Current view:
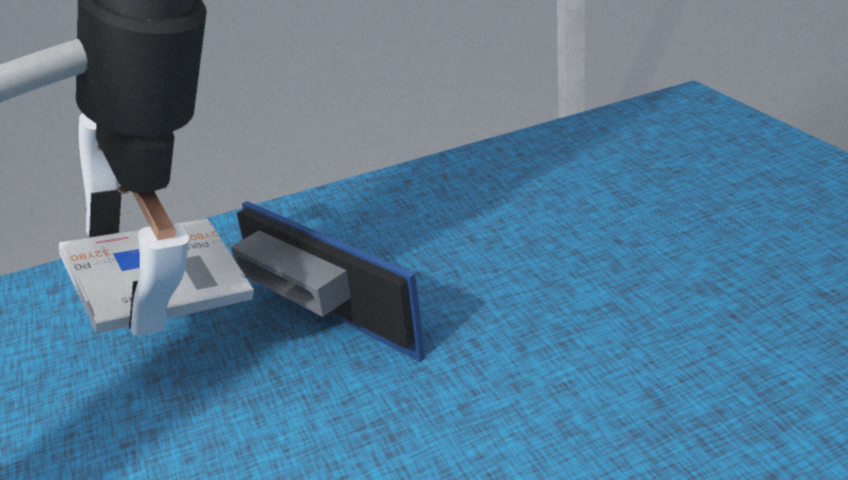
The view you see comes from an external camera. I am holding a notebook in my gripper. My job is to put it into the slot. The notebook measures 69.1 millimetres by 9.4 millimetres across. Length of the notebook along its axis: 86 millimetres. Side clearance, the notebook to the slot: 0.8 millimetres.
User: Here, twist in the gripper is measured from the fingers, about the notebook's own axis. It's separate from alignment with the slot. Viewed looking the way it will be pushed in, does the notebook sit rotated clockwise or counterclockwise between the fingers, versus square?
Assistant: counterclockwise
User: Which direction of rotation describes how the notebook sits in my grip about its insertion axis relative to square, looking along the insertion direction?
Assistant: Counterclockwise
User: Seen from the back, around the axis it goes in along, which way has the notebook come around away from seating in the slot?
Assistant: Clockwise
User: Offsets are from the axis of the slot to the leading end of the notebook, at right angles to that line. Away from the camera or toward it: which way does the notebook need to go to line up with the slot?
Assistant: toward
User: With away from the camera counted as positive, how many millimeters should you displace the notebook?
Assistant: -10.6 mm
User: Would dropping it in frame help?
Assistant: Yes
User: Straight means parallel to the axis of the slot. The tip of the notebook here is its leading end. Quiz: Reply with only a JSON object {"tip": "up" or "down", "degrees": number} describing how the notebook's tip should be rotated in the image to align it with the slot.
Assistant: {"tip": "up", "degrees": 18}
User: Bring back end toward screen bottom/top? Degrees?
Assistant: Toward screen bottom, 18°
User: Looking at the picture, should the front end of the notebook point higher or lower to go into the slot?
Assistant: higher
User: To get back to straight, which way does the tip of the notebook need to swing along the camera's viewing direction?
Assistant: Away from the camera
